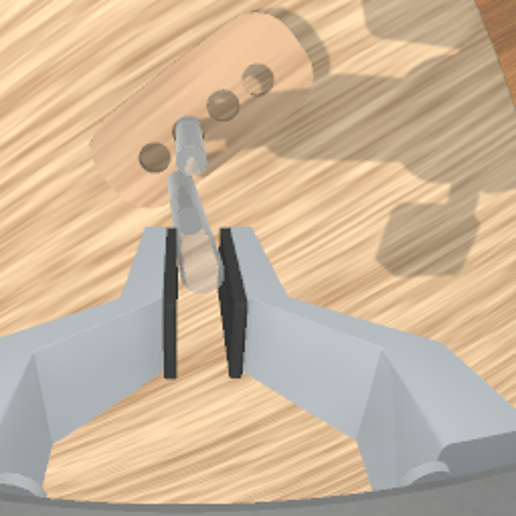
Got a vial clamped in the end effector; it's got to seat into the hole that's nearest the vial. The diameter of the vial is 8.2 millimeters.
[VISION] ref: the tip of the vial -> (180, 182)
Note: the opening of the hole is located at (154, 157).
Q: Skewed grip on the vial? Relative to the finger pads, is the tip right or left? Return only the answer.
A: left
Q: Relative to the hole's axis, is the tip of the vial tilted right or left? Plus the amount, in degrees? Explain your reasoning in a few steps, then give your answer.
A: Tip at (180, 182)
50 mm back along its center line: (193, 237)
If it were straight, that would be at (180, 250)
The difference has a component of 11.5 px right
At about 4.57 px/mm, that's 11.5 / 4.57 = 2.5 mm
Its tail end leans asin(2.5 / 50) = 3° that way, so its tip points left
Answer: 3 degrees left
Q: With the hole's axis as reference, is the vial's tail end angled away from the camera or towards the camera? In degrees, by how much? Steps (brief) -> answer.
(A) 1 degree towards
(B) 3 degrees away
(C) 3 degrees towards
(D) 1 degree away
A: If it were straight, the vial would be seen about 17° from end-on
It's seen about 14° from end-on
Its tail end leans 17 - 14 = 3° towards the camera, so its tip points away from the camera
Answer: C
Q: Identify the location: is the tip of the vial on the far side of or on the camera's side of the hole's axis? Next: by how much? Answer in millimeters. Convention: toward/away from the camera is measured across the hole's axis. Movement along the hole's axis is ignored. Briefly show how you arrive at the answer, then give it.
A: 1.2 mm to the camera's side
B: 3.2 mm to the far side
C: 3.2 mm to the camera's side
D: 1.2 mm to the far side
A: Tip at (180, 182), hole at (154, 157)
Gap along the axis ≈ 15.5 mm
Pushed straight in, it lands at (180, 169)
Its miss has a component of 9.0 px away from the camera
Scale that way ≈ 2.82 px/mm
Offset = 9.0 / 2.82 = 3.2 mm
Answer: B
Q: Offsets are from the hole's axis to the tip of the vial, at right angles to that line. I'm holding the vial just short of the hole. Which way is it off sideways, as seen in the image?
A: Right.
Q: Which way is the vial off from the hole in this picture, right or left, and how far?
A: Right, 8.9 mm
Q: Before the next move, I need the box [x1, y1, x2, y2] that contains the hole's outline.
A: [138, 142, 170, 173]
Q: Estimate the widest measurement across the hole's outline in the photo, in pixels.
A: 32
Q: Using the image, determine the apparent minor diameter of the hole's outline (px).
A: 31
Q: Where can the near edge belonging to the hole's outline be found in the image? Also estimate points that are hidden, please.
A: (155, 142)
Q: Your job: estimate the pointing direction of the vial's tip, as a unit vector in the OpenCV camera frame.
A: [-0.04, -0.32, 0.95]
